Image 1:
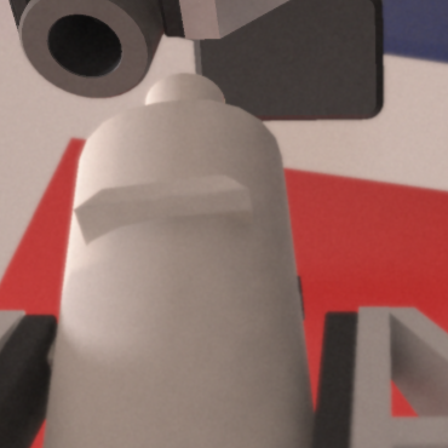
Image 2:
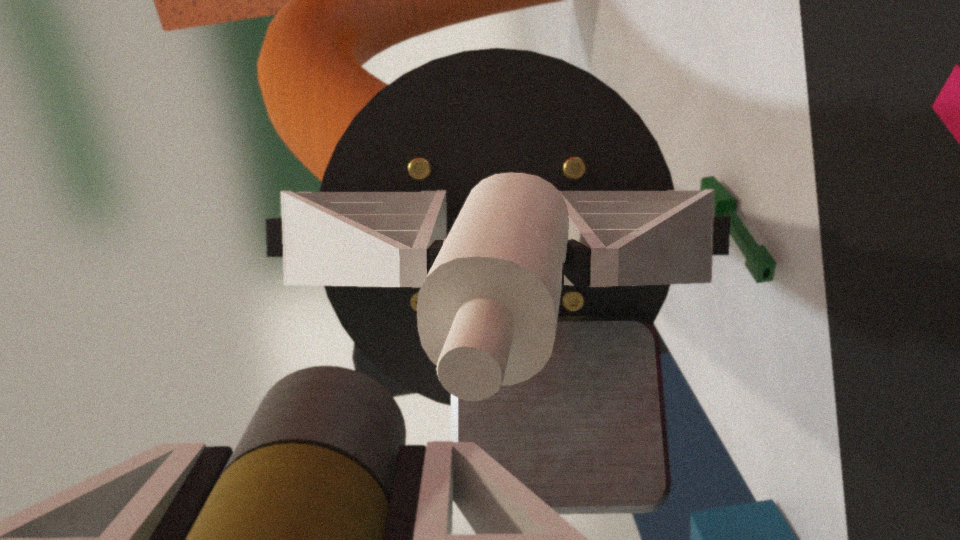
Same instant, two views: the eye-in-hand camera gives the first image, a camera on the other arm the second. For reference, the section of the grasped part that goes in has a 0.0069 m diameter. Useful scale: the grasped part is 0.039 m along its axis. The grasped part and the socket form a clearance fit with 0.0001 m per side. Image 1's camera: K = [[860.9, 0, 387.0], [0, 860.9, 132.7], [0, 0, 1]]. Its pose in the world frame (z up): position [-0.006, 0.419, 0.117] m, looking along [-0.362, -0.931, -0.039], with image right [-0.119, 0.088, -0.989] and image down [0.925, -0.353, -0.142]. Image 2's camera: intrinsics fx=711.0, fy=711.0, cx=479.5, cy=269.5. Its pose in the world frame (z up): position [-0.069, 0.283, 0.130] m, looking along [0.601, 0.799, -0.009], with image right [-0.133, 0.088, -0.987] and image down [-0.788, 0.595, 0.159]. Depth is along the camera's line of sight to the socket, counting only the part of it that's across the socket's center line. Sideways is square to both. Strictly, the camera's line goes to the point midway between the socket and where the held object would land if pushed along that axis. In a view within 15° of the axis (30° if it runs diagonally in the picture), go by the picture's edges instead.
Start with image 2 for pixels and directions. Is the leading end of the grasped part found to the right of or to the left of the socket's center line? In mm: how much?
11.6 mm right

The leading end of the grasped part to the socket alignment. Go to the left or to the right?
Left

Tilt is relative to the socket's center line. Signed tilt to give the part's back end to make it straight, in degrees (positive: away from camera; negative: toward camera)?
+7.2°

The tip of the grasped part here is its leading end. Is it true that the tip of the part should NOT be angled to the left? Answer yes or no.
yes

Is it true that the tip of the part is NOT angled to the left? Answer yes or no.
no
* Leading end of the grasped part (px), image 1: [185, 101]
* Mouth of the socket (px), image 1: [85, 46]
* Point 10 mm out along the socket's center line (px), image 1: [54, 104]
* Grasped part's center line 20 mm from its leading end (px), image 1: [186, 275]
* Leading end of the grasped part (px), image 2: [469, 374]
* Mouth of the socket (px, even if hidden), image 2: [332, 429]
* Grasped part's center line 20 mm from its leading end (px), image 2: [497, 284]
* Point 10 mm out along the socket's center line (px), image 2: [351, 373]
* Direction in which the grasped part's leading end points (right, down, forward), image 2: [-0.16, 0.43, -0.89]
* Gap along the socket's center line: 10.2 mm
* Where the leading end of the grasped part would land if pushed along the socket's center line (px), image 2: [467, 431]
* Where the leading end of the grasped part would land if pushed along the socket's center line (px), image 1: [204, 43]

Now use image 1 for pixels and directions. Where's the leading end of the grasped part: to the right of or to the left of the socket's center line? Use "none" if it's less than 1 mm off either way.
Right

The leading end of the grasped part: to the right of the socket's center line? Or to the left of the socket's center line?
Right
